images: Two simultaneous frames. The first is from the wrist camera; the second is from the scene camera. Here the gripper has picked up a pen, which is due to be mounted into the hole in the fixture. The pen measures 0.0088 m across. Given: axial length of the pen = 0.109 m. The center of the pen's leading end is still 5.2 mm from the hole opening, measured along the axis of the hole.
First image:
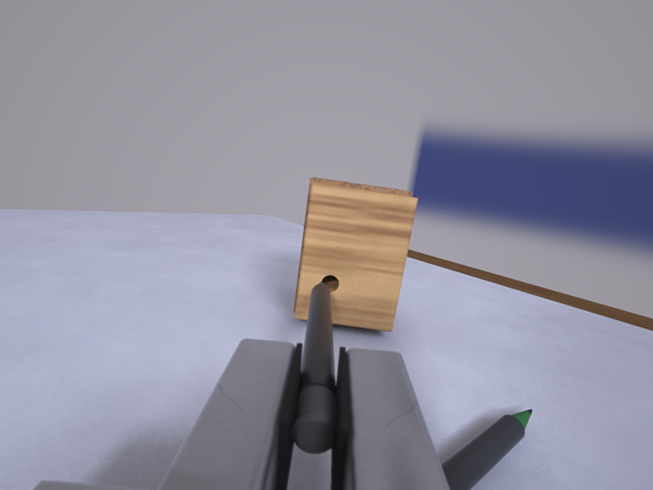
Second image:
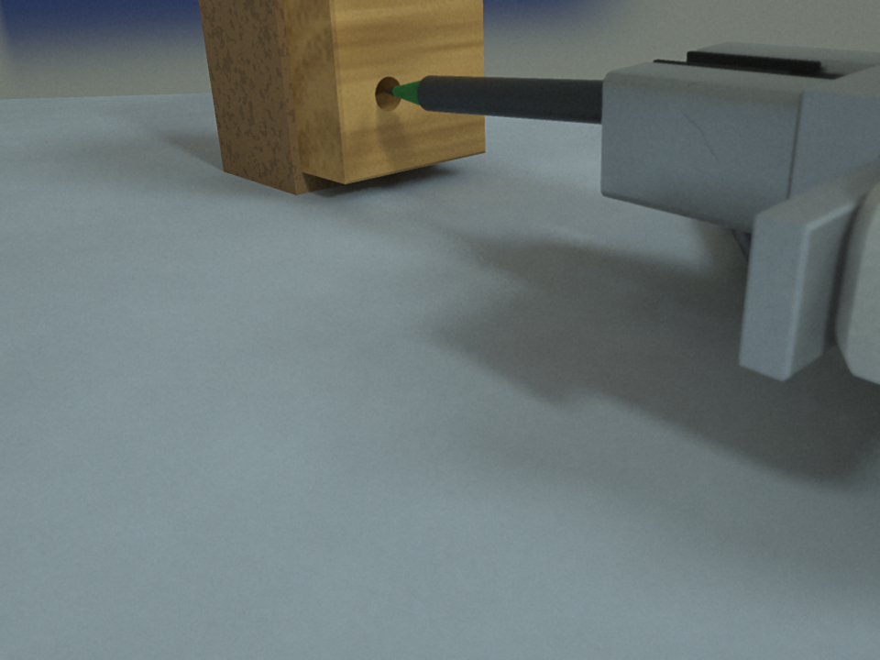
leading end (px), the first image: (321, 282)
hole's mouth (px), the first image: (330, 283)
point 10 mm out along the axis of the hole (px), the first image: (330, 289)
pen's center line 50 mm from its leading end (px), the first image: (319, 319)
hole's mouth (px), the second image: (388, 94)
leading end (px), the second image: (385, 91)
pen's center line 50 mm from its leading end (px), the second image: (520, 98)
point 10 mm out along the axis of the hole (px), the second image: (411, 97)
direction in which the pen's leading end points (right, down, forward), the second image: [-0.65, -0.24, 0.72]
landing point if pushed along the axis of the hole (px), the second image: (374, 89)
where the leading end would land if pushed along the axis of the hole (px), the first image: (321, 279)
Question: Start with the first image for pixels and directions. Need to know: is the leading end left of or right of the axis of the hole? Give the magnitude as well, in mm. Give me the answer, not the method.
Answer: left, 4.6 mm
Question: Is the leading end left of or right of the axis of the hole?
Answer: left
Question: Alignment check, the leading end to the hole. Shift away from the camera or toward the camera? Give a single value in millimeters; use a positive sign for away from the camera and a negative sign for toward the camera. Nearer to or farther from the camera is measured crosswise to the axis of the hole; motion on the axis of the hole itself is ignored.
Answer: 2.1
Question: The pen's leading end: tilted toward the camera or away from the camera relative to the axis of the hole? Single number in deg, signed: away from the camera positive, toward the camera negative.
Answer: 2
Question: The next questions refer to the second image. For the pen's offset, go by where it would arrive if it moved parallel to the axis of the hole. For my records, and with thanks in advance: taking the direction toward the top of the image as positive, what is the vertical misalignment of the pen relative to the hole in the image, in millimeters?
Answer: +0.7 mm
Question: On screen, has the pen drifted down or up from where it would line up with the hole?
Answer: Up
